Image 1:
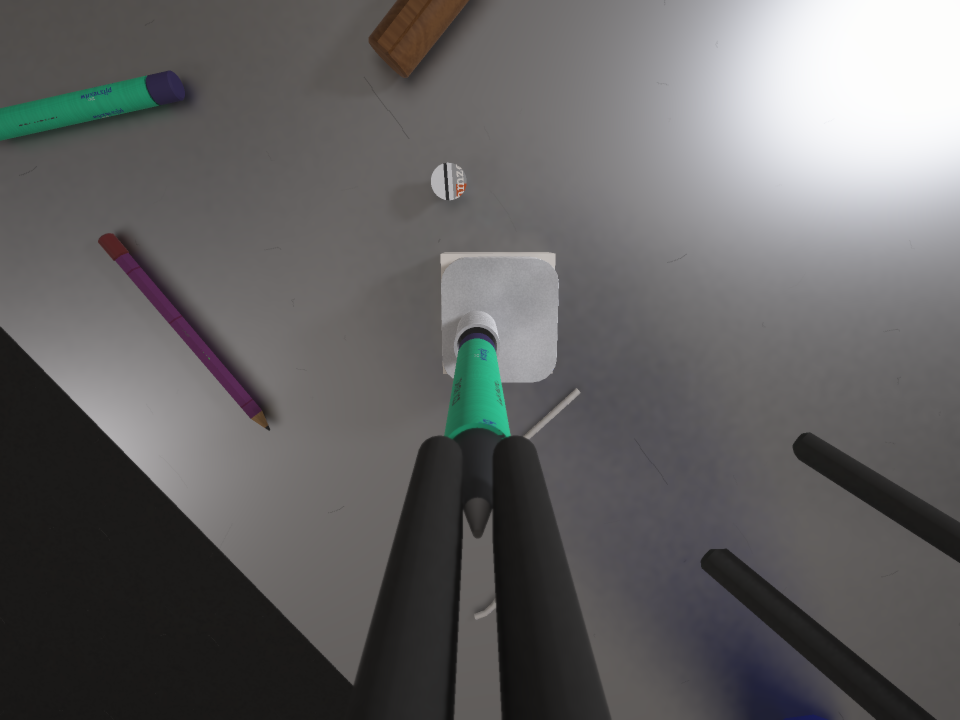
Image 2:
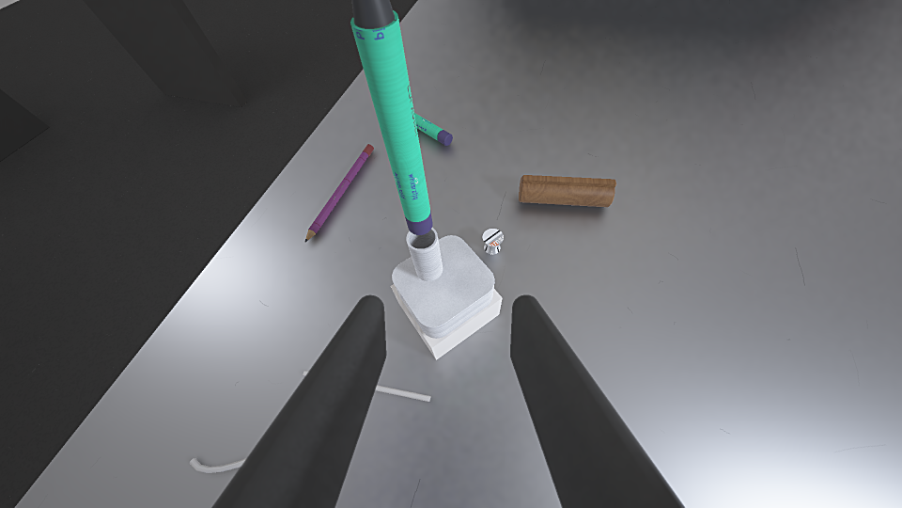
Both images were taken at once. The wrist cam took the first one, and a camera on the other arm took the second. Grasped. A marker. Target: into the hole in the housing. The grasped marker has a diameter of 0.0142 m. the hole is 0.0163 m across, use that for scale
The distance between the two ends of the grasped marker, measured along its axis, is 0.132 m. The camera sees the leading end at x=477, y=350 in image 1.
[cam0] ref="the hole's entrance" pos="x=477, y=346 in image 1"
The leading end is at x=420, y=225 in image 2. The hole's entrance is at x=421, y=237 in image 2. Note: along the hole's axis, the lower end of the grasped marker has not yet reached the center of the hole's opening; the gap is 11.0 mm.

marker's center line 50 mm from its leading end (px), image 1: x=477, y=384
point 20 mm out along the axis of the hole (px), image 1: x=476, y=357
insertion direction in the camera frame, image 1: [0.00, -0.22, 0.98]
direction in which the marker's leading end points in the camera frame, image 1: [-0.01, -0.22, 0.98]
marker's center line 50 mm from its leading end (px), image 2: x=405, y=158
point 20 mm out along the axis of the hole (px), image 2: x=417, y=216
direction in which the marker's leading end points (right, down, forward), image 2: [0.05, 0.53, 0.85]
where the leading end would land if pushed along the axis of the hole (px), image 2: x=423, y=236
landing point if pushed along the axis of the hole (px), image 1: x=477, y=344
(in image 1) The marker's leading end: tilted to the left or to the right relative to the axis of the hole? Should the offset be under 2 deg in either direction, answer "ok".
ok
